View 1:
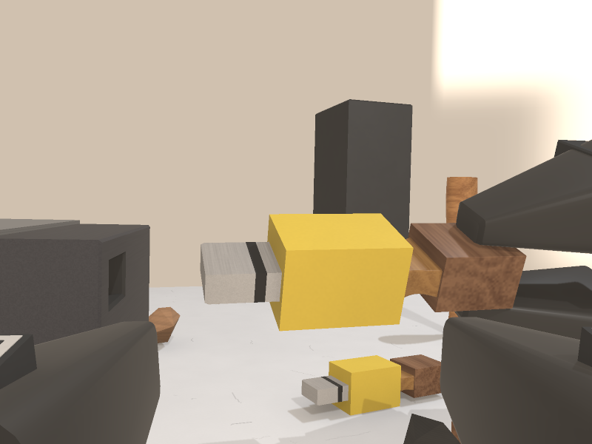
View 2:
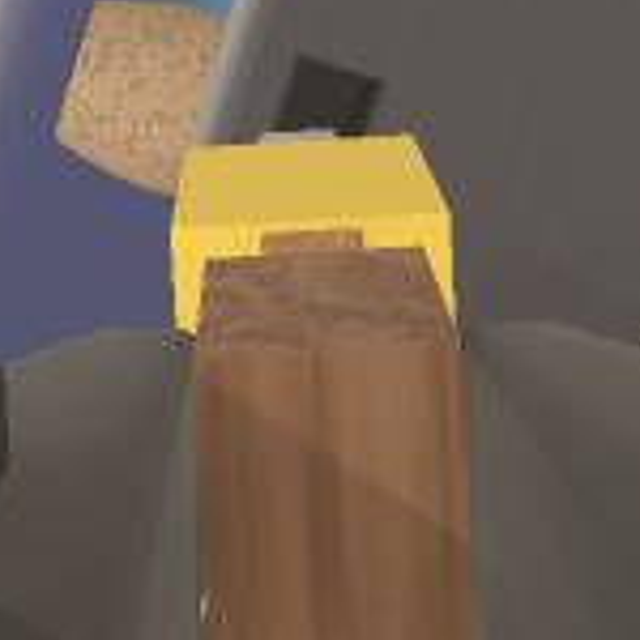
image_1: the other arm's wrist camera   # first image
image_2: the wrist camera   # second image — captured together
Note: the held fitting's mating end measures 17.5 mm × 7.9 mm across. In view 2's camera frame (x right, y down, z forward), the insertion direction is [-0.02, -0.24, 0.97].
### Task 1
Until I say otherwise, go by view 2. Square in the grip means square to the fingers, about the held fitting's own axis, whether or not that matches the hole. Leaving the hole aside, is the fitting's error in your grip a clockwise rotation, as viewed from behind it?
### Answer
No
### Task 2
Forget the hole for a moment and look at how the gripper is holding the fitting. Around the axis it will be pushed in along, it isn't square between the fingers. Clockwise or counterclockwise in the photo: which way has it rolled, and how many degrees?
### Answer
counterclockwise, 3 degrees
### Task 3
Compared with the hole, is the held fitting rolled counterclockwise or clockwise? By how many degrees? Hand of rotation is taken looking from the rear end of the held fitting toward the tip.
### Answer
21° counterclockwise
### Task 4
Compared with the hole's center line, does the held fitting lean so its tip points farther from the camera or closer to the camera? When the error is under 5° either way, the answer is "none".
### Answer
farther
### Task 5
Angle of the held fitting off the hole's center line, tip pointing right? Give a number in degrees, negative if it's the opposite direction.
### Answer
-1
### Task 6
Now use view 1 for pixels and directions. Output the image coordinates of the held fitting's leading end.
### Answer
(202, 272)
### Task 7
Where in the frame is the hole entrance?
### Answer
(117, 279)
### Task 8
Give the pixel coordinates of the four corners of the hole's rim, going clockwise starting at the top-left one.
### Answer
(109, 262), (125, 254), (124, 293), (109, 308)
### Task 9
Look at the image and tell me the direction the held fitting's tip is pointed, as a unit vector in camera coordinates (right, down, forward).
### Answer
[-0.97, 0.01, -0.24]
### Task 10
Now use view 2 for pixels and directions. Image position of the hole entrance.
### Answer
(316, 148)
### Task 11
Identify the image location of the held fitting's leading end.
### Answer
(301, 208)
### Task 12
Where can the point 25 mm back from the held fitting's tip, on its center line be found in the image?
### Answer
(308, 270)
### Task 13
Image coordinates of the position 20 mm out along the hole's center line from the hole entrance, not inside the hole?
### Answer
(321, 204)
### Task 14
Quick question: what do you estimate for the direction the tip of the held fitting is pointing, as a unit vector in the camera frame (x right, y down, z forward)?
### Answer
[-0.03, -0.13, 0.99]
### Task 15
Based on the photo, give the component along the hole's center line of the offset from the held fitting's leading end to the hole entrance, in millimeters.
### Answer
21
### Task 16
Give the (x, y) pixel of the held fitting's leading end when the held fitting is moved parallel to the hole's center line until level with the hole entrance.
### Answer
(298, 150)
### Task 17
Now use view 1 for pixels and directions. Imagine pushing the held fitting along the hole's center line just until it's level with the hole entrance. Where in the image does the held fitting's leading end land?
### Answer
(117, 271)
